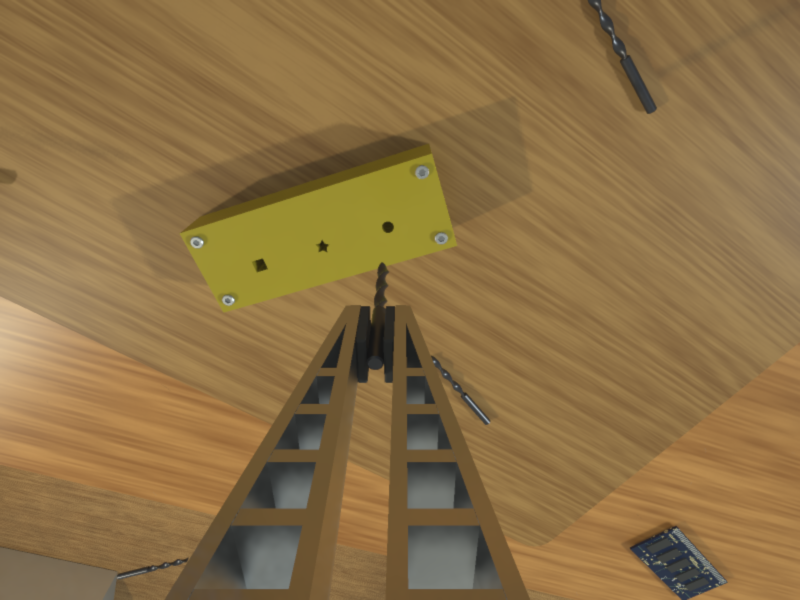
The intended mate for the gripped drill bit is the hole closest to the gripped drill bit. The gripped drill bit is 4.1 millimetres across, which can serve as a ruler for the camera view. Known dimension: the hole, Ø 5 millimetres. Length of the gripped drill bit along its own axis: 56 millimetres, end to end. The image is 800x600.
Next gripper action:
It's lined up and straight, so slide it straight in.
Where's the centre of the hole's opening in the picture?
(387, 227)
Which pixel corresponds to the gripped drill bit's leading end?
(383, 267)
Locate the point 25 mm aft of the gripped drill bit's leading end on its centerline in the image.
(380, 302)
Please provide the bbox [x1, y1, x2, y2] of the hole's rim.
[381, 221, 394, 233]
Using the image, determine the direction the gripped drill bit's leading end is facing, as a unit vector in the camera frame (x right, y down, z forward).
[0.00, -0.46, 0.89]
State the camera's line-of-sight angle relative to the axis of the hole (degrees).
19°
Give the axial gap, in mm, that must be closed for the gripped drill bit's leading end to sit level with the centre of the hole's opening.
41.5 mm
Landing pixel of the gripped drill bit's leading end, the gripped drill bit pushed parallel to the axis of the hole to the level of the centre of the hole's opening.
(387, 226)
